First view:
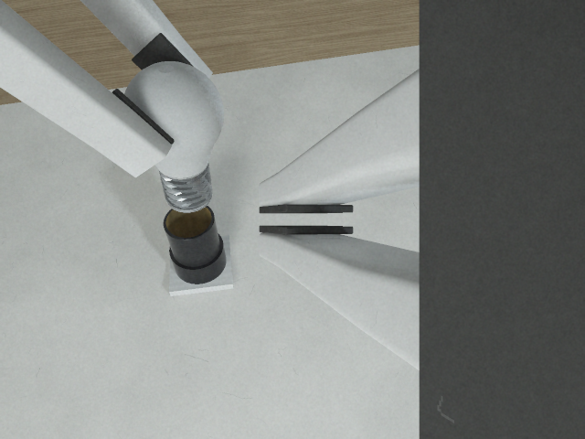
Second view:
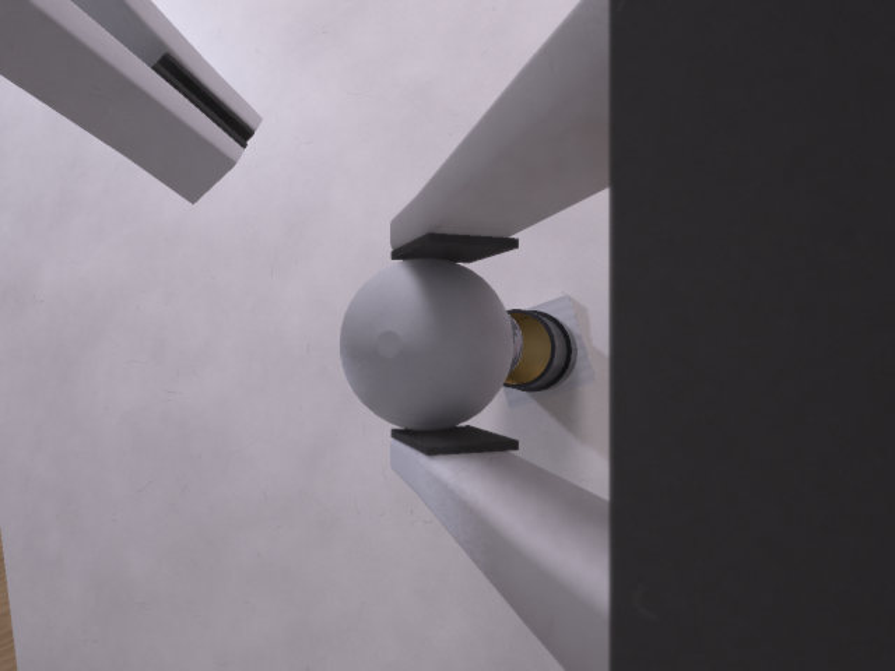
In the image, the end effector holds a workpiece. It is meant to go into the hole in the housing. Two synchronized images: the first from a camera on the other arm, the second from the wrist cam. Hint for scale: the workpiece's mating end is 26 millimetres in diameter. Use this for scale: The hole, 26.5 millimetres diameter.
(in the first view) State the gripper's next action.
Tilt the workpiece's tail end 2.8° left, pivoting on its leading end. Shift the workpiece 3.7 mm left and 2.8 mm farther from the camera. Then push it straight in.
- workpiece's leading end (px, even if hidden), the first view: (189, 196)
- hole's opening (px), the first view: (188, 219)
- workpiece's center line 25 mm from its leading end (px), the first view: (183, 162)
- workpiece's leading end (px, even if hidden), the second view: (488, 344)
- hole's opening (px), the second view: (515, 348)
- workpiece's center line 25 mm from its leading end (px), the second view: (463, 344)
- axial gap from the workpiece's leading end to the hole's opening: 21.4 mm
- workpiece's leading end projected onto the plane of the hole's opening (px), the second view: (503, 346)
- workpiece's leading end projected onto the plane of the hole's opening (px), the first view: (195, 221)
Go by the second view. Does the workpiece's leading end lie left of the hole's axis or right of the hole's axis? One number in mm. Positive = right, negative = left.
-4.6
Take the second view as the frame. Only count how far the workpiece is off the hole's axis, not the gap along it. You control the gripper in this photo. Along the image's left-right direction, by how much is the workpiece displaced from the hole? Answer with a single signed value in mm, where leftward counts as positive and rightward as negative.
+4.6 mm
